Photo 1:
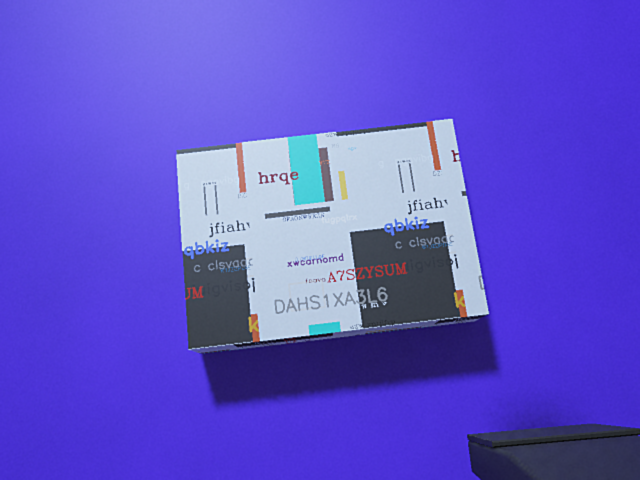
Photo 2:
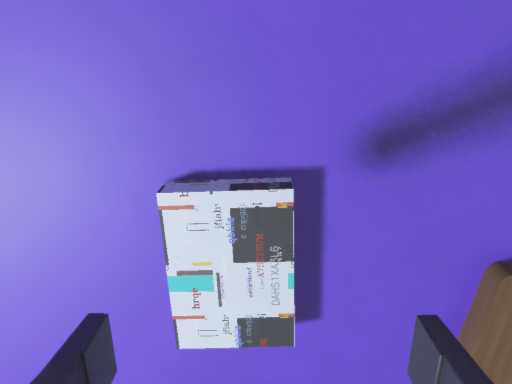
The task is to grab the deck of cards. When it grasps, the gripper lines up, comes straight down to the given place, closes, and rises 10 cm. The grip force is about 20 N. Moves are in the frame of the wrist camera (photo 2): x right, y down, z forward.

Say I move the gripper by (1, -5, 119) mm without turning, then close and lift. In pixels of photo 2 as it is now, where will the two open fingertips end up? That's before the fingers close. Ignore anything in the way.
(189, 255) and (331, 255)

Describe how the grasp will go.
A finger hits the deck of cards on the way in.
